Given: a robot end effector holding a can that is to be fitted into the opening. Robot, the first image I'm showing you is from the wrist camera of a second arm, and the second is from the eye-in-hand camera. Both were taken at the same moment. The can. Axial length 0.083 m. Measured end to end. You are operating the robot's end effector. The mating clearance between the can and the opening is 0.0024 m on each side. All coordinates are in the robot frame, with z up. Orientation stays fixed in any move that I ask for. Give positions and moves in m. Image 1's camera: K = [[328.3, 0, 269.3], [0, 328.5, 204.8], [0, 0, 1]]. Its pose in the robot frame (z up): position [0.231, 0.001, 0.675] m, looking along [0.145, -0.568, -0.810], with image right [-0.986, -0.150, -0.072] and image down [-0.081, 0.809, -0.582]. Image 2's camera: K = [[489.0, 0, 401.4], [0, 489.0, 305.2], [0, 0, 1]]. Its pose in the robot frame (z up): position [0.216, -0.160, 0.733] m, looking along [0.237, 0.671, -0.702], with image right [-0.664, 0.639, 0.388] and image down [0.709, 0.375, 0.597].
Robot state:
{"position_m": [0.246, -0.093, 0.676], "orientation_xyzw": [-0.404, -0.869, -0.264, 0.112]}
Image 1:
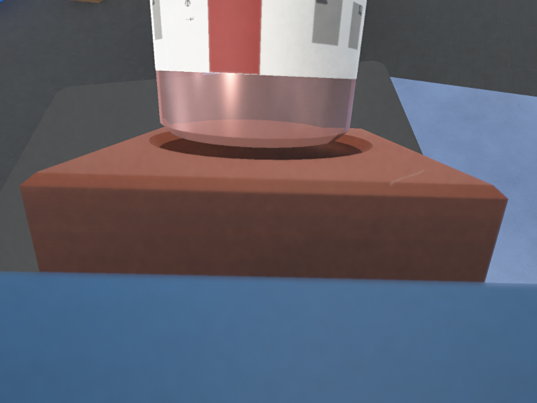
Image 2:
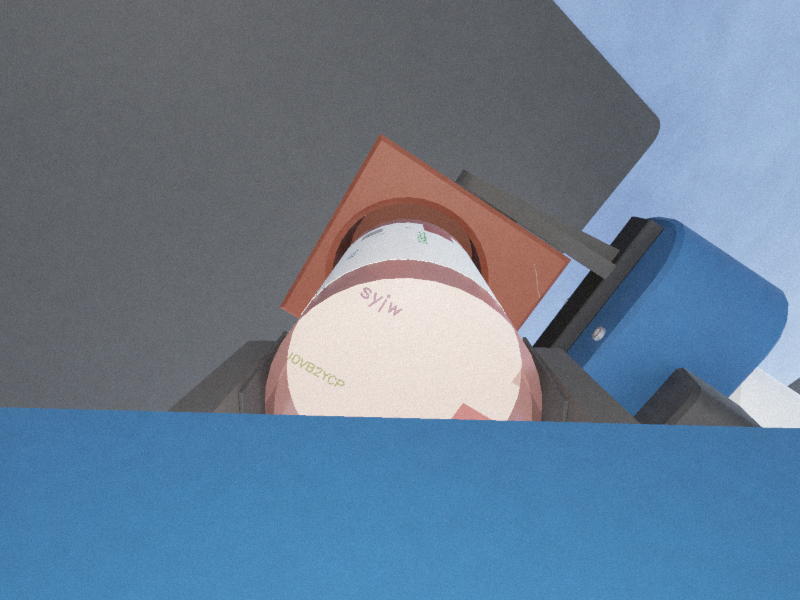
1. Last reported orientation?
[-0.404, -0.869, -0.264, 0.112]
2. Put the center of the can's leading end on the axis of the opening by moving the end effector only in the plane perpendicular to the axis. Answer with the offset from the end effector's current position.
[-0.001, -0.001, -0.001]
